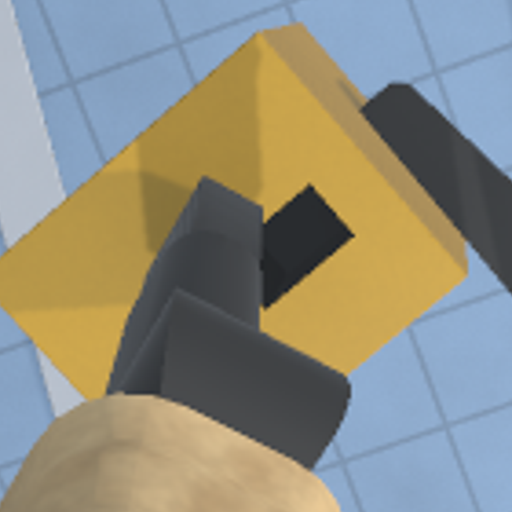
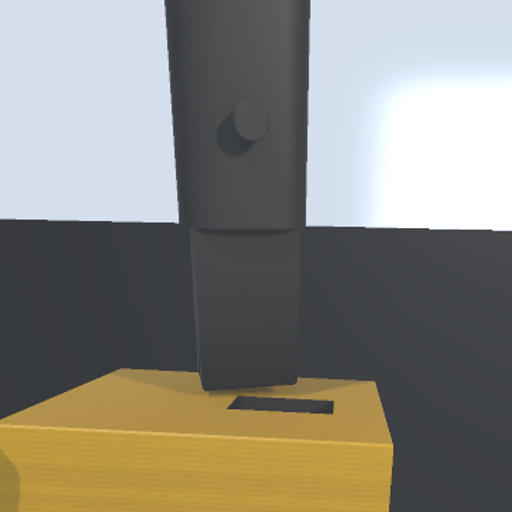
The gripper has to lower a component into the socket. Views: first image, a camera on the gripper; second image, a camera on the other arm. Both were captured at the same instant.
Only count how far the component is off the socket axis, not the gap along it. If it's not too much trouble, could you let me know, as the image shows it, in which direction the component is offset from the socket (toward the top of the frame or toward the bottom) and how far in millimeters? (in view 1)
Toward the top of the frame, 1.1 mm

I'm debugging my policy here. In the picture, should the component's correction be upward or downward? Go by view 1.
Downward

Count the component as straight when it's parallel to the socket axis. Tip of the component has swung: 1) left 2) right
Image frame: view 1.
1

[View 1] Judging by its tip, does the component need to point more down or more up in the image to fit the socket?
down

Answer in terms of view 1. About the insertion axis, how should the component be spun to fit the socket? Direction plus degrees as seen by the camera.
CW 19°

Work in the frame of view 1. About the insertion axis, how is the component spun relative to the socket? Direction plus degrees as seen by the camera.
CCW 19°

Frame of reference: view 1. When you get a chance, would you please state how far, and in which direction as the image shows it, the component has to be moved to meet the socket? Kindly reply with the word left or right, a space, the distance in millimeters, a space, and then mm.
right 7.7 mm
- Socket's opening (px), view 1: (287, 247)
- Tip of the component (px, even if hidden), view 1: (204, 238)
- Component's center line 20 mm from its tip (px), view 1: (191, 314)
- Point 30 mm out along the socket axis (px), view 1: (240, 318)
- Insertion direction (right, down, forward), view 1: [0.03, -0.17, 0.99]
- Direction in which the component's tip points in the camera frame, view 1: [-0.09, -0.31, 0.95]
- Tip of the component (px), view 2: (247, 378)
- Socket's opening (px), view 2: (283, 404)
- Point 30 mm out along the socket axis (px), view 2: (291, 118)
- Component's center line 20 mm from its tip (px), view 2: (243, 207)
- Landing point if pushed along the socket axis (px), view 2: (246, 391)
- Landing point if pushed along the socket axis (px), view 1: (207, 235)
